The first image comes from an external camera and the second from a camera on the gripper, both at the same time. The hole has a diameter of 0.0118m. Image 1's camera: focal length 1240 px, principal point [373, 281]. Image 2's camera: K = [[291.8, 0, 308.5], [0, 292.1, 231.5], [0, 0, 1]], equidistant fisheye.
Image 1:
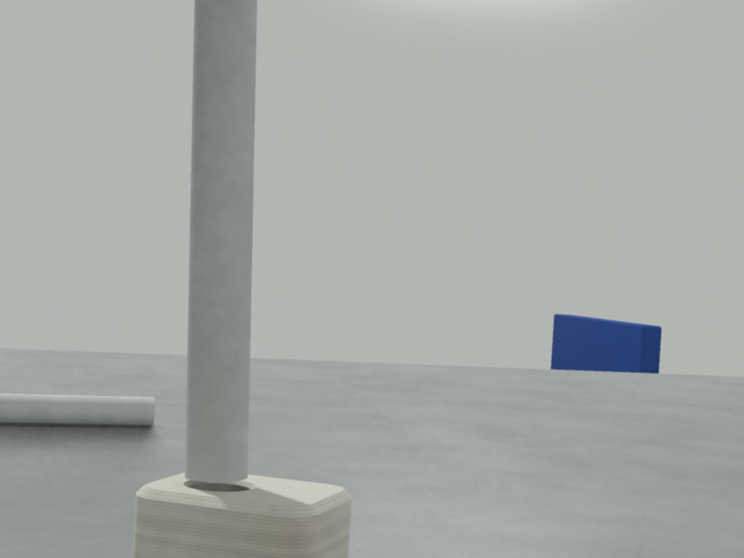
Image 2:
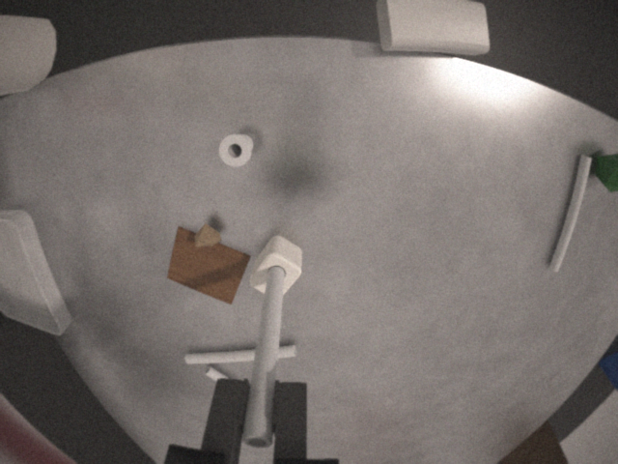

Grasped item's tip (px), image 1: [216, 477]
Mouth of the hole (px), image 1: [219, 484]
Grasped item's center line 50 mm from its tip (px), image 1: [221, 206]
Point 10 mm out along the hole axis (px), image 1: [222, 431]
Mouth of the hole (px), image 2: [276, 273]
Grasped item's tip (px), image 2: [276, 273]
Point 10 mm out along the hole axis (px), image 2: [275, 281]
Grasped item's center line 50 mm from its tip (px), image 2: [270, 321]
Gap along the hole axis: 1 mm
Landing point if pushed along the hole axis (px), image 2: [276, 272]
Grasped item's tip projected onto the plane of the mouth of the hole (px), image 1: [215, 485]
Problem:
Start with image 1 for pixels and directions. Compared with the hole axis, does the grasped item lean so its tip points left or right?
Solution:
Right
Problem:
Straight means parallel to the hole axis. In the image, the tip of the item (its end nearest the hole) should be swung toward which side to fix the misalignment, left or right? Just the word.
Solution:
left
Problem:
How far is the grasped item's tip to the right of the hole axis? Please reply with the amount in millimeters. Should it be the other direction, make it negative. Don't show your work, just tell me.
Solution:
-1
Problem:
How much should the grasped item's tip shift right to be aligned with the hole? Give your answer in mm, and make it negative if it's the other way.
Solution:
1
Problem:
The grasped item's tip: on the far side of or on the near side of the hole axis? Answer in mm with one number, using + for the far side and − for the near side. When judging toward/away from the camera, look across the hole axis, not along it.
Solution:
0
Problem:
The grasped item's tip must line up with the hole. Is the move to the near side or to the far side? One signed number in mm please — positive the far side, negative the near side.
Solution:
0
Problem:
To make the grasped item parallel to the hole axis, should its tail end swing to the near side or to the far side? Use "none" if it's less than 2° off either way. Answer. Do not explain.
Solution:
none
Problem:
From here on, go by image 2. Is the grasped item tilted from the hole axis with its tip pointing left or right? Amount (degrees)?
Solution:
Left, 1.1°
